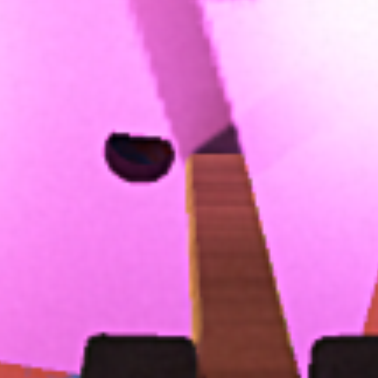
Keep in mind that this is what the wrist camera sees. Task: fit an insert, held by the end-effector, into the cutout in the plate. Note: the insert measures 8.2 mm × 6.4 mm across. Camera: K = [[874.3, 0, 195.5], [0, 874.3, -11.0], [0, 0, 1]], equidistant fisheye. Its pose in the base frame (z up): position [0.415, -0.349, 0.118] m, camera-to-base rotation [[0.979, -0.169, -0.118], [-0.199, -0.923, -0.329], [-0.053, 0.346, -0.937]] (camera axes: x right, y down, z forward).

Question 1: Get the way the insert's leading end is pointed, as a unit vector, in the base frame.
[-0.12, -0.19, -0.97]
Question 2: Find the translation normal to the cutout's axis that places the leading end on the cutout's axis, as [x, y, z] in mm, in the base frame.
[-9.5, 3.6, 0.0]
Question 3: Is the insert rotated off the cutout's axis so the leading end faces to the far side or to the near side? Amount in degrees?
far side, 13 degrees
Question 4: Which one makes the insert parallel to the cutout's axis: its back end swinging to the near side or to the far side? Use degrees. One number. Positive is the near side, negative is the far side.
-13
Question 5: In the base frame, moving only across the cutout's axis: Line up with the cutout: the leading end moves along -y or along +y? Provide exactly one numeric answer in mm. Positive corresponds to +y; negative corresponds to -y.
3.6
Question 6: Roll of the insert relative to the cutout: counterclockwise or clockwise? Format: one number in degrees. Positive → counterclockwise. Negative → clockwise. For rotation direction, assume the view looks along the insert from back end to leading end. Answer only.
4
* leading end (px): (216, 171)
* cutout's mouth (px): (138, 154)
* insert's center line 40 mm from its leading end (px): (238, 325)
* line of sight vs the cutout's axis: 32 degrees
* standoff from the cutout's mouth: 0.9 mm
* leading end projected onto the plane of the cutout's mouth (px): (216, 167)
